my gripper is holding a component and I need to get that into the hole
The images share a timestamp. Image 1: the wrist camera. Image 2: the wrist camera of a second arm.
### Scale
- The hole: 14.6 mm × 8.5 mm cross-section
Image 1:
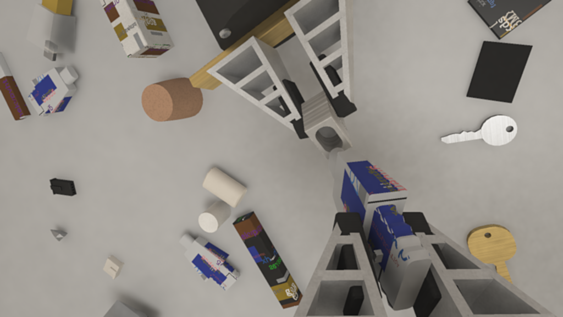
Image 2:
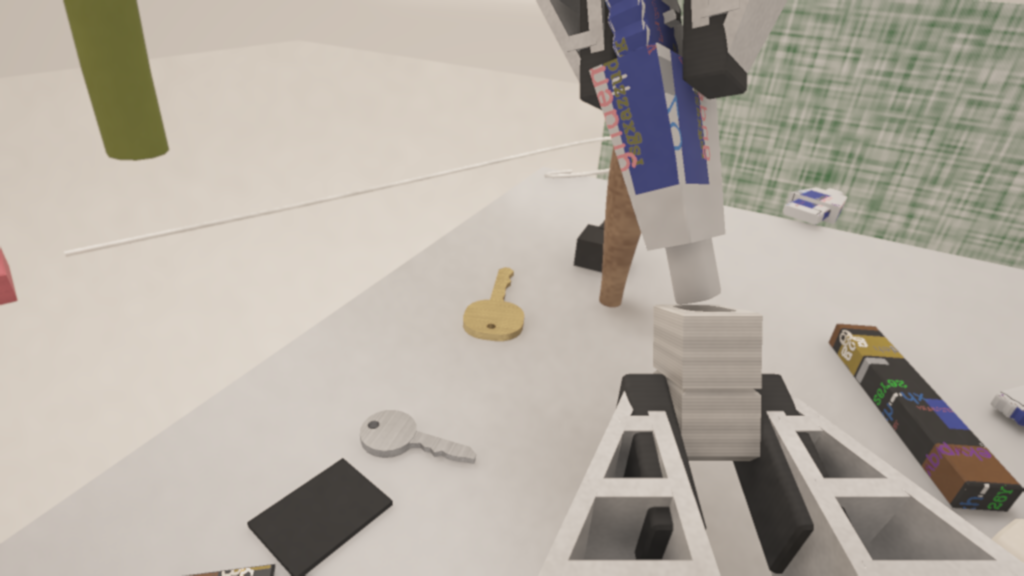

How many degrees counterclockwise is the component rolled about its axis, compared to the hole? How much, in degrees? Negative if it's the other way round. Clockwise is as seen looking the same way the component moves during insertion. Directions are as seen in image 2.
-36

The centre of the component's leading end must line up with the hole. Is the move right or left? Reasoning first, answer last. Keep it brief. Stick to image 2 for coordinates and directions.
Leading end at (699, 298), hole at (703, 308)
Gap along the axis ≈ 1.1 mm
Pushed straight in, it lands at (698, 303)
Its miss has a component of 4.3 px left
Scale that way ≈ 5.77 px/mm
Offset = 4.3 / 5.77 = 0.7 mm
=> Right

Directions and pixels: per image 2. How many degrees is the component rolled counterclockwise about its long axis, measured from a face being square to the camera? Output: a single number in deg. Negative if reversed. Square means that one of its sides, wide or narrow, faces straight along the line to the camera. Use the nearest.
-18

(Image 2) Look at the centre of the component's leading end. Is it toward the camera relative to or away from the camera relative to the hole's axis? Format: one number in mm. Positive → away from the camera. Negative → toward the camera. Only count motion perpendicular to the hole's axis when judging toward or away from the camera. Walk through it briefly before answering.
Image 2: leading end at (699, 298), hole at (703, 308)
Image 1: leading end at (335, 159), hole at (329, 139)
Let g be the gap along the axis, d the offset away from image 2's camera, and s the offset to the right in image 2
s ≈ -0.7 mm
In image 2 it looks 1.9 mm out along the axis: 1.0 g + 0.08 d = 1.9
In image 1 it looks 9.0 mm out along the axis: 0.6 g + 0.8 d + 0.01 s = 9.0
Solving: g = 1.1 mm, d = 10.5 mm
=> 10.5

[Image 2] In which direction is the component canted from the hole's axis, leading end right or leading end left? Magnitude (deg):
Right, 11°

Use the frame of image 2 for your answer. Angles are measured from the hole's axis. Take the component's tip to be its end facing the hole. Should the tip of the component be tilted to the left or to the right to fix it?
The tip should be tilted to the left.
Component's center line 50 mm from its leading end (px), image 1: (389, 249)
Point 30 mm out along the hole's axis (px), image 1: (341, 191)
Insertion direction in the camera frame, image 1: [-0.02, -0.63, 0.77]
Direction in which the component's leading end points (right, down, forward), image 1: [-0.18, -0.54, 0.82]
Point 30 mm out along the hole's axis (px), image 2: (705, 133)
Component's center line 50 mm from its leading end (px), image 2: (651, 38)
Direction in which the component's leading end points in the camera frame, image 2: [0.19, 0.98, 0.04]
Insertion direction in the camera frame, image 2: [0.00, 1.00, 0.05]
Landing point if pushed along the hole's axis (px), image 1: (335, 157)

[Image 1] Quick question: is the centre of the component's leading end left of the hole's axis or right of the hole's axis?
Right

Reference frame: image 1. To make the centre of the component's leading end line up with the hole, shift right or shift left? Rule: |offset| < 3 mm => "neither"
neither
